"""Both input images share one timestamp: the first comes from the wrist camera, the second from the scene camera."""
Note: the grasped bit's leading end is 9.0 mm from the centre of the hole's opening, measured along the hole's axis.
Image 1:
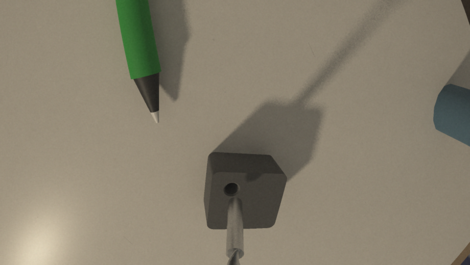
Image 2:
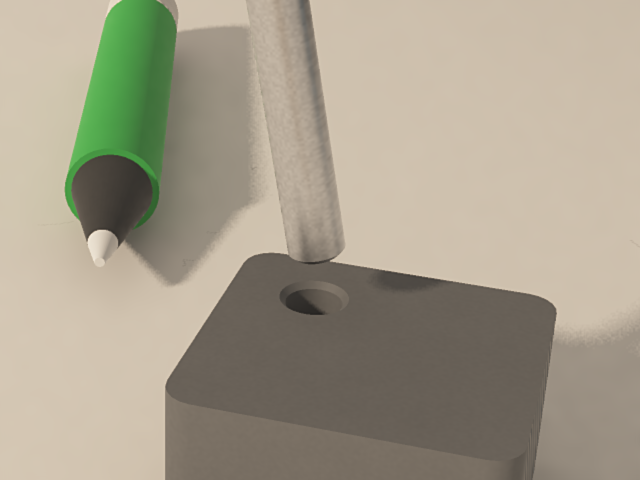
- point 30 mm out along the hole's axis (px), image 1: (242,221)
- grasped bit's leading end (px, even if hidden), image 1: (235,202)
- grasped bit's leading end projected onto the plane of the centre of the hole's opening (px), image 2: (314,308)
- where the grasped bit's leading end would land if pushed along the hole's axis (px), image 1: (232,193)
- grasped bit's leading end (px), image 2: (317,253)
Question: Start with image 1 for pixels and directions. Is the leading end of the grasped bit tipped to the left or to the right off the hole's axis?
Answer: right
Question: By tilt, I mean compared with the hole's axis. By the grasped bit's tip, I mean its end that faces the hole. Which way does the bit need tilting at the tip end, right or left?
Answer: Left
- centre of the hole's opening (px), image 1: (231,189)
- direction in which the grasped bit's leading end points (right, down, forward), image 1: [0.00, -0.35, 0.93]
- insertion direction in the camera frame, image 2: [-0.05, 0.89, 0.46]
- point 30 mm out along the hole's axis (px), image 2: (324,106)
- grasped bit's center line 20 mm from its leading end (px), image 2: (297,122)
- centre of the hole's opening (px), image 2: (314,297)
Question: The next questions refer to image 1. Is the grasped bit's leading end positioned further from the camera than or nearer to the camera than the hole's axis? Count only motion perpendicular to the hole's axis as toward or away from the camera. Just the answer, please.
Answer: further
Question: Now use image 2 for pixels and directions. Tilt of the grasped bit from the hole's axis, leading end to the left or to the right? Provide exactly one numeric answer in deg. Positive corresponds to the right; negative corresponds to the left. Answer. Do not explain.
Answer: 10.8
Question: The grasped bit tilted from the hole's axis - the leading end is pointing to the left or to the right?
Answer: right
